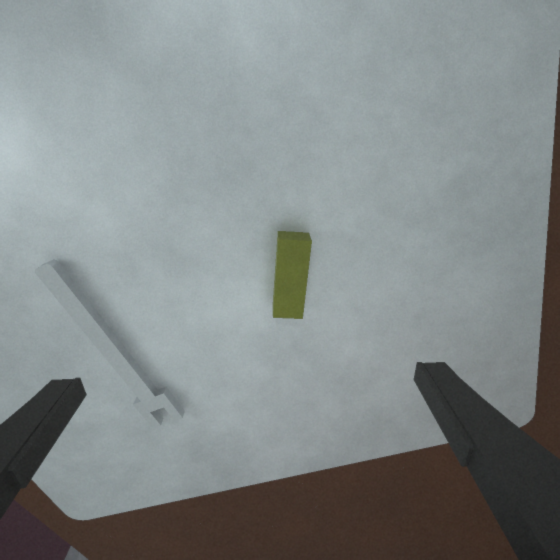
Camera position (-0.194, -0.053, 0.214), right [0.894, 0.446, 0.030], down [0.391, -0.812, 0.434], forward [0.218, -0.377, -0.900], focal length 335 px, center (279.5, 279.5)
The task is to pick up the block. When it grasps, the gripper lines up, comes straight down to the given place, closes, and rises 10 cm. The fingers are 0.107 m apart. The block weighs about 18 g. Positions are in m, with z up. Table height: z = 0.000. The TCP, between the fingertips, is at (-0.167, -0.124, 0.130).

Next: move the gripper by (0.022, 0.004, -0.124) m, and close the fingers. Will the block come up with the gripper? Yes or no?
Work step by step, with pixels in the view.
Open fingertips: (211, 257) and (371, 250)
Their height above the table: 0.005 m
Way in: clear.
The fingers overlap it by 0.012 m from their tips.
Width at the pads: 0.021 m
Once gripped, the pads press on it about 5° from head-on.
Weight: about 18 g
Center of mass: (290, 275), 0.015 m horizontally from the middle of where it's gripped
The pads can hold that.
Answer: Yes
